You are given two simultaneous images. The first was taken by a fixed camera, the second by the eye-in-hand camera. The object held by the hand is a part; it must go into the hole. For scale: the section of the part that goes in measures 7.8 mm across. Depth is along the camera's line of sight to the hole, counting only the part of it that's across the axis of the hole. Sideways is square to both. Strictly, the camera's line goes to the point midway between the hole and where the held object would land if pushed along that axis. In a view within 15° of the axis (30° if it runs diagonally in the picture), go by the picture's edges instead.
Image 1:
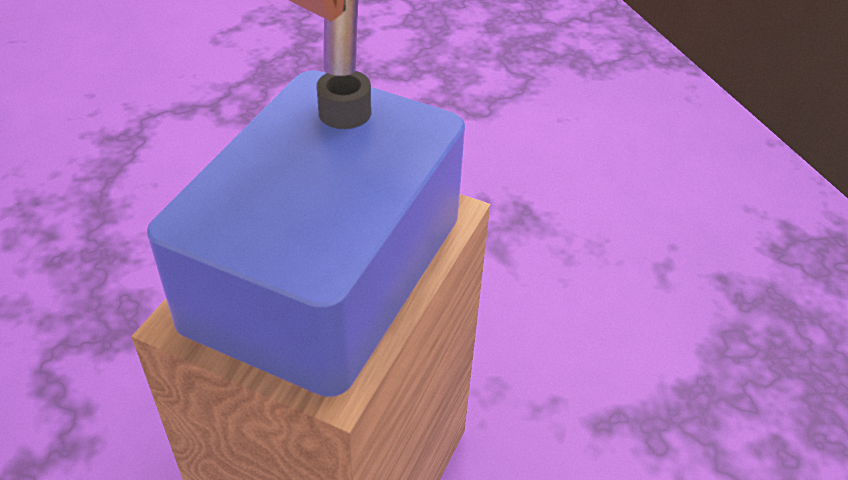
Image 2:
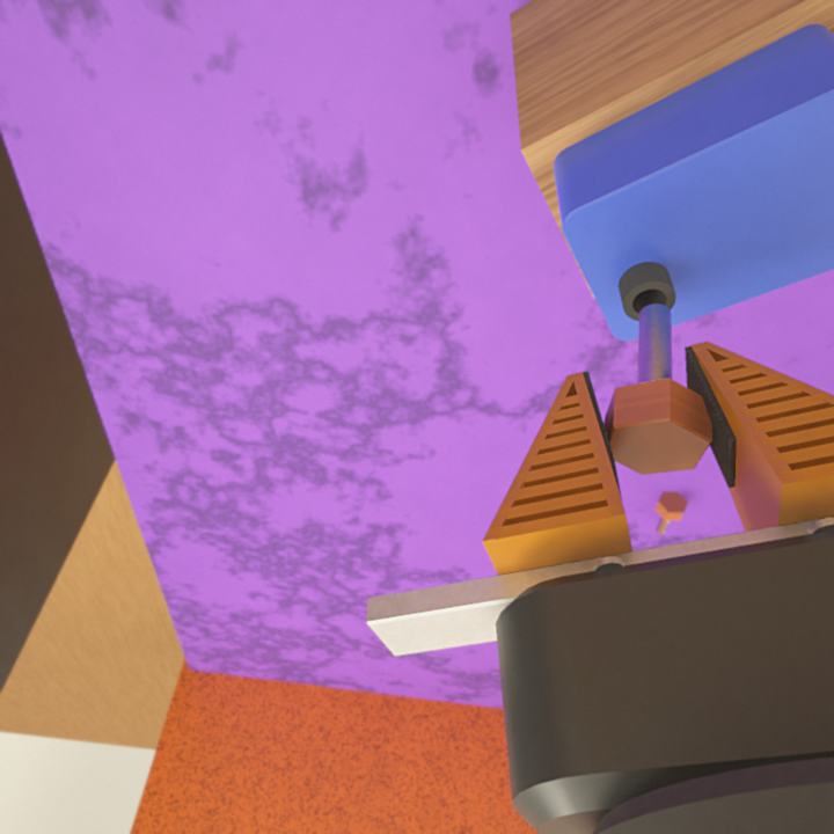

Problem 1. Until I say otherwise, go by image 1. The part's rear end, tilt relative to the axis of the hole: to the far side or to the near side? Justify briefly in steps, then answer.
Tip at (339, 68)
10 mm back along its center line: (340, 28)
If it were straight, that would be at (337, 32)
The difference has a component of 4.0 px to the far side
At about 2.38 px/mm, that's 4.0 / 2.38 = 1.7 mm
Its rear end leans asin(1.7 / 10) = 10° that way, so its tip points to the near side
Answer: far side
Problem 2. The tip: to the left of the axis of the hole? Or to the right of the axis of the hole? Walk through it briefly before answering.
Tip at (339, 68), hole at (343, 84)
Gap along the axis ≈ 4.8 mm
Pushed straight in, it lands at (340, 85)
Its miss has a component of 3.2 px left
Scale that way ≈ 4.12 px/mm
Offset = 3.2 / 4.12 = 0.8 mm
Answer: left
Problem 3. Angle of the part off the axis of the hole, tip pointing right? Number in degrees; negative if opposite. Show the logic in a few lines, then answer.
Tip at (339, 68)
10 mm back along its center line: (340, 28)
If it were straight, that would be at (337, 32)
The difference has a component of 3.1 px right
At about 4.33 px/mm, that's 3.1 / 4.33 = 0.7 mm
Its rear end leans asin(0.7 / 10) = 4° that way, so its tip points left
Answer: -4
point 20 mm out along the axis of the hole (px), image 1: (339, 12)
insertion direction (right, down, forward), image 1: [-0.03, 0.69, 0.72]
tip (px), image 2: (654, 315)
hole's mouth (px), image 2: (649, 302)
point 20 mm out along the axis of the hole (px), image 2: (663, 354)
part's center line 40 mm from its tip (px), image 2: (654, 444)
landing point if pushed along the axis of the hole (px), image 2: (651, 303)
